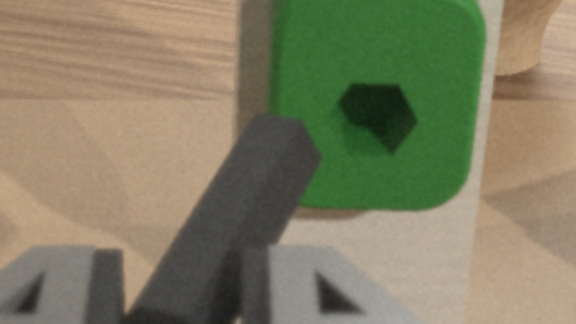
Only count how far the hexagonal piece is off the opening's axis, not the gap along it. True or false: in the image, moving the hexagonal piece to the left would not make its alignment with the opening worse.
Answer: False
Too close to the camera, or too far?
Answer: Too close.
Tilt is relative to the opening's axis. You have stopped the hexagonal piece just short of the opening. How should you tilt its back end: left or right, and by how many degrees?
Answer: Right, 17°
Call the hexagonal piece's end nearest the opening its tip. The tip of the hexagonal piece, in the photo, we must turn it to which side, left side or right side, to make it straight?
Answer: left
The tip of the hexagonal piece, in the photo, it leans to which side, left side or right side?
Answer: right
